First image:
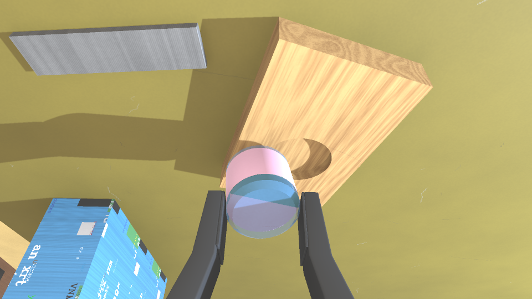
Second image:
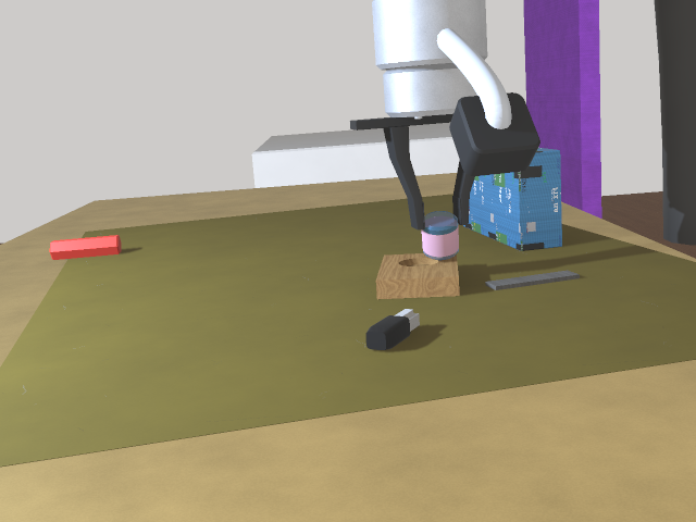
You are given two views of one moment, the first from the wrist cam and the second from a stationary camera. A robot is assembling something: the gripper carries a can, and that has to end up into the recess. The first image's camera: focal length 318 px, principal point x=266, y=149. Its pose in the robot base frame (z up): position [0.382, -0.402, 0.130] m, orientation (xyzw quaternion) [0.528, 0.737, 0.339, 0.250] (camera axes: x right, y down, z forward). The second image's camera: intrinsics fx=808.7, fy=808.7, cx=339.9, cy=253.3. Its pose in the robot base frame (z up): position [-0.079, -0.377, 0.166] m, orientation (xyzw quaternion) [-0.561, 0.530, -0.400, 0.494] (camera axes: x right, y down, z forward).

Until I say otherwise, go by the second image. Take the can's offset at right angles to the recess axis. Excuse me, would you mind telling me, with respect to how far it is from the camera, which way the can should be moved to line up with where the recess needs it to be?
Nearer the camera
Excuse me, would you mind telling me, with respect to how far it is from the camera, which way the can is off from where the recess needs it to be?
Too far from the camera
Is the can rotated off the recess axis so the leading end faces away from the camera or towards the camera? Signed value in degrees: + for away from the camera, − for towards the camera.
21.7
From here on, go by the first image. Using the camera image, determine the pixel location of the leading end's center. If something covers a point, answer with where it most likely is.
x=257, y=170
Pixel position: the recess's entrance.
x=297, y=160
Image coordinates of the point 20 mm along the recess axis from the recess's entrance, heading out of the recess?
x=300, y=202
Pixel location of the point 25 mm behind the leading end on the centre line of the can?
x=263, y=210
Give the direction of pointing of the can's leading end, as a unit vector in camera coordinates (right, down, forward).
[-0.11, -0.49, 0.87]
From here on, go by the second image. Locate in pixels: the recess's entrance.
x=418, y=262
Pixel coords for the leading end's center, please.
x=441, y=251
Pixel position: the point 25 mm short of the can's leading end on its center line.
x=439, y=221
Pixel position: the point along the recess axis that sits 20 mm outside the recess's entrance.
x=416, y=234
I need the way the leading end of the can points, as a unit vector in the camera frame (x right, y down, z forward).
[0.12, 0.84, 0.54]
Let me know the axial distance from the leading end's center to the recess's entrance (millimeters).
5.5 mm
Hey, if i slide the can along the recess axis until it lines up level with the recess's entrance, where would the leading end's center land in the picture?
x=441, y=259
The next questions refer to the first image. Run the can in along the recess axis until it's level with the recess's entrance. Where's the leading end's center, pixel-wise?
x=257, y=159
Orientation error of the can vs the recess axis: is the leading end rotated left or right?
left
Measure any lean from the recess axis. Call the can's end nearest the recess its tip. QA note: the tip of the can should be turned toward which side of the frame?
Right
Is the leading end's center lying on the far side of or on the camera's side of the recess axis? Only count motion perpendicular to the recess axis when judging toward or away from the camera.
camera's side
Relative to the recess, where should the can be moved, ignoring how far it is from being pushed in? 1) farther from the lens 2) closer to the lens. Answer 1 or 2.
1
